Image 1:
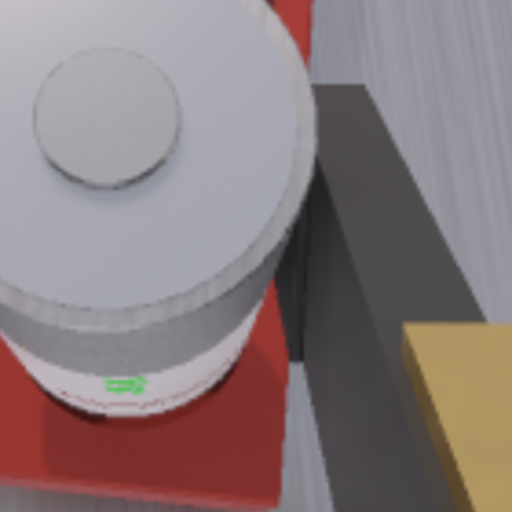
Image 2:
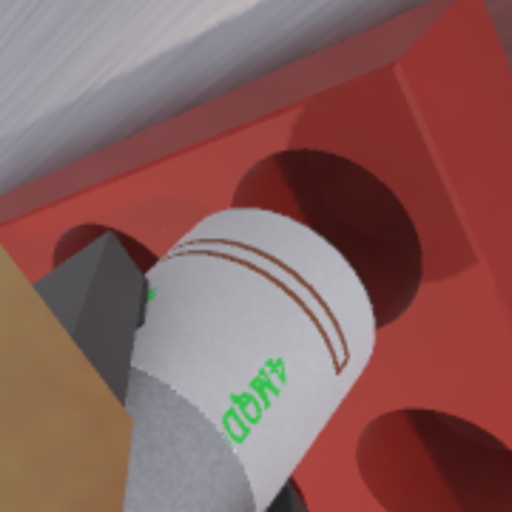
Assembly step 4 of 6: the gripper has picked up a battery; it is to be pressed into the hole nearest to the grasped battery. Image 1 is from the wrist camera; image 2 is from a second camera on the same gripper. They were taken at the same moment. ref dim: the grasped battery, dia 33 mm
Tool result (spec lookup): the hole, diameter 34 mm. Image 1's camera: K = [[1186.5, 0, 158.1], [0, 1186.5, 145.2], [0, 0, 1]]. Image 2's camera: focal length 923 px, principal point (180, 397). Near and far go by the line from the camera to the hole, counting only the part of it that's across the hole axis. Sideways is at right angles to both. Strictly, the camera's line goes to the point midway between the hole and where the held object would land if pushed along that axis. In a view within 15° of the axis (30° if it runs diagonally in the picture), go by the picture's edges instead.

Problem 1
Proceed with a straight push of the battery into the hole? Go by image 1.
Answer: Yes. It's lined up and straight, so guide it straight in.
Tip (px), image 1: (128, 284)
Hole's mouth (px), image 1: (130, 306)
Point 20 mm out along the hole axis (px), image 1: (127, 275)
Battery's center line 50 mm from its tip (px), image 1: (112, 163)
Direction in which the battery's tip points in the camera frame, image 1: [0.00, 0.32, 0.95]
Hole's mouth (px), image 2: (321, 246)
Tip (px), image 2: (272, 304)
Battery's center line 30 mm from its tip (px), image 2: (165, 432)
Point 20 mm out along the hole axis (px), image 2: (262, 316)
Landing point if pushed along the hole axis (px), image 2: (323, 245)
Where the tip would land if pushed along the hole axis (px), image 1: (131, 309)
